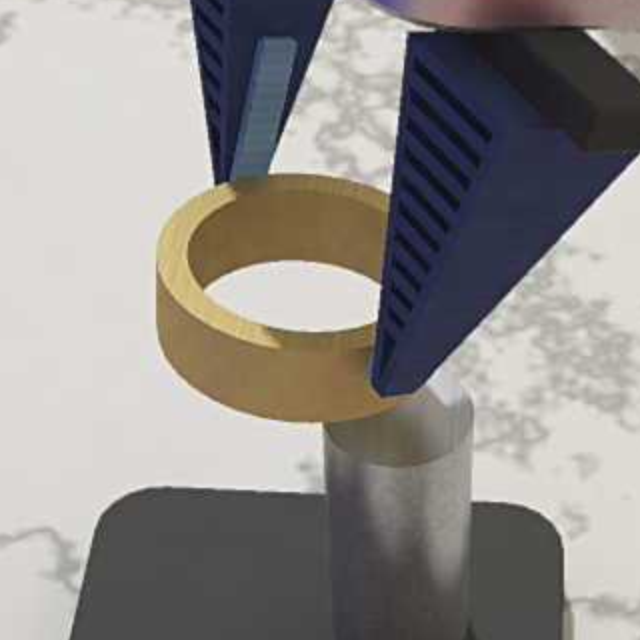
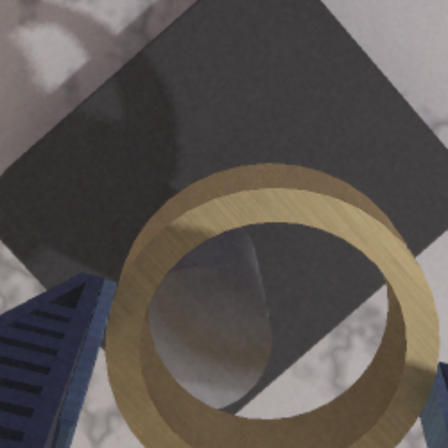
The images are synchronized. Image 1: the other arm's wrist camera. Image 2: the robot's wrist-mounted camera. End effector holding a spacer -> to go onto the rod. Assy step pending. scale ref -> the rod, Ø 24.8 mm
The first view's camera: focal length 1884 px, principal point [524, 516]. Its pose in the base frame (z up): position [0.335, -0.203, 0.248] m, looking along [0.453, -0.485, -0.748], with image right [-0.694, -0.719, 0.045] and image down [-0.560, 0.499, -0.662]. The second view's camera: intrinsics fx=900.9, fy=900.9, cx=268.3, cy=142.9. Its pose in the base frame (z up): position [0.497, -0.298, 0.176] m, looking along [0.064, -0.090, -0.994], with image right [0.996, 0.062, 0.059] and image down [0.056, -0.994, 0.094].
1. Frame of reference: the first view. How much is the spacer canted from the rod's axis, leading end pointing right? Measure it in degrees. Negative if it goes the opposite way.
-5
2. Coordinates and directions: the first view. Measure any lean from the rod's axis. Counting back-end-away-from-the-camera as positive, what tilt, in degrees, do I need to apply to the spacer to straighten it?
-4 degrees
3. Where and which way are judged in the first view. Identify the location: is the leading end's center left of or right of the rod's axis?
Left
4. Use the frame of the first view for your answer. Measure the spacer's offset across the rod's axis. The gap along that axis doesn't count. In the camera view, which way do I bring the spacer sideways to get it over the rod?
To the right
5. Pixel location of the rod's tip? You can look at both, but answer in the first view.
[398, 411]
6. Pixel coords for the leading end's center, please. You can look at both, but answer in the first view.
[302, 329]
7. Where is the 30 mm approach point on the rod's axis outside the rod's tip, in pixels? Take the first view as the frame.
[397, 271]
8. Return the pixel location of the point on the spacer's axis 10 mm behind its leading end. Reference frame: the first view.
[305, 278]
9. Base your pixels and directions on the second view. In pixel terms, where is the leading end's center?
[268, 309]
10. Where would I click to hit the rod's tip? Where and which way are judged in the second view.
[197, 340]
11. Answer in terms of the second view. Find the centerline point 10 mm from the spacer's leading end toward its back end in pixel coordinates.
[272, 337]
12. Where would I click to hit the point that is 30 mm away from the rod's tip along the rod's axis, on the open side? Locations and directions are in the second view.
[193, 410]
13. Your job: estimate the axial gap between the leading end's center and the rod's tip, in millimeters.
17.5
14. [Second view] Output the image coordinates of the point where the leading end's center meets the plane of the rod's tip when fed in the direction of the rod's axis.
[262, 280]
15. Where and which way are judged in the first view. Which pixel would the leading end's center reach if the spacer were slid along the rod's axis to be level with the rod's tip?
[306, 409]
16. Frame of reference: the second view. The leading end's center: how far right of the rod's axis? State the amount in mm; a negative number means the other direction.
11.3
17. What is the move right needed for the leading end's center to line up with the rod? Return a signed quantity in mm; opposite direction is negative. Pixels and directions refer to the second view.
-11.3
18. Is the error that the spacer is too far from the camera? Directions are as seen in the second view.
No
